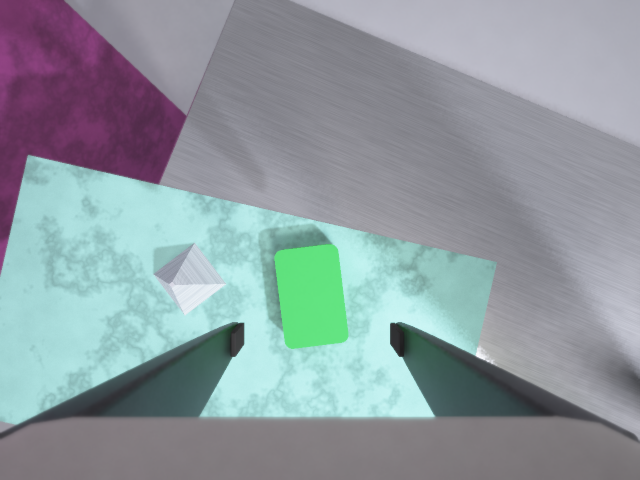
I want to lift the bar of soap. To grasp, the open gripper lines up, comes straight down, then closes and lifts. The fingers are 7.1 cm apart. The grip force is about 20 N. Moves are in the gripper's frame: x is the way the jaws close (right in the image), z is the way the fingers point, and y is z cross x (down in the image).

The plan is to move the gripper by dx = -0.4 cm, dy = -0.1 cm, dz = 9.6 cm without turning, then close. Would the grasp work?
Yes.

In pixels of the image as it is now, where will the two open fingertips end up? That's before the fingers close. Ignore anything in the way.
(267, 296) and (357, 296)

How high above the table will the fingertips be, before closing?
1.8 cm

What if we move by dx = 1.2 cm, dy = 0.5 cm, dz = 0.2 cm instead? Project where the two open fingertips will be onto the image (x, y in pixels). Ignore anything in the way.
(269, 343) and (412, 343)

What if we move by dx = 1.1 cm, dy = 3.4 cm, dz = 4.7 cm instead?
(278, 364) and (390, 364)

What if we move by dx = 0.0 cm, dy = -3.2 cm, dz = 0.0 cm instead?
(244, 268) and (390, 268)

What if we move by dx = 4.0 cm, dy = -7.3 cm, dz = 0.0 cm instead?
(326, 183) and (471, 184)
